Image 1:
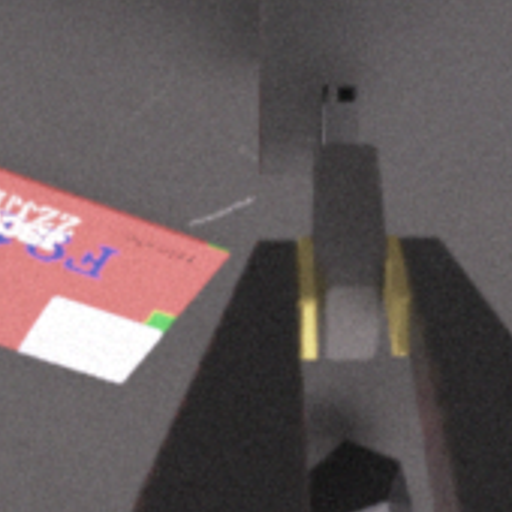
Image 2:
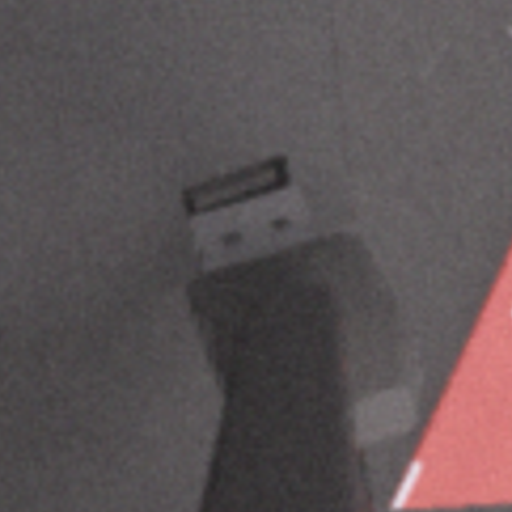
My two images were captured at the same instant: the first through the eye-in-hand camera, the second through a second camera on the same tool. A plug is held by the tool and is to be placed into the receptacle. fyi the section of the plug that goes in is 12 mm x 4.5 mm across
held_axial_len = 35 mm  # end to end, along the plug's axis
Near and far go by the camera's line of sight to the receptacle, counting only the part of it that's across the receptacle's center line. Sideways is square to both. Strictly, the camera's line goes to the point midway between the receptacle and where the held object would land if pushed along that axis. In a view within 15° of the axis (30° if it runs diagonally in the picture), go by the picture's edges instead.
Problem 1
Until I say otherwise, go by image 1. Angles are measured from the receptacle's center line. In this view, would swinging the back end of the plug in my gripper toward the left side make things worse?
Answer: No
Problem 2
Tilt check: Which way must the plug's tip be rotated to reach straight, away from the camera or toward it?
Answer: The tip must be rotated 8° toward the camera.
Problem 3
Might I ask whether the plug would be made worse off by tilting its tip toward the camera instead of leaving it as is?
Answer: No
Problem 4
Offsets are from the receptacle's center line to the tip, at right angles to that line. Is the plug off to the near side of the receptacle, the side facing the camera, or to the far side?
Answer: near
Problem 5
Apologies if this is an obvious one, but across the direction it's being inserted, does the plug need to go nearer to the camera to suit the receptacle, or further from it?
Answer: further
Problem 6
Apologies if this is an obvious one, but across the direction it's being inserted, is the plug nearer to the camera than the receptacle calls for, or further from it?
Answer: nearer
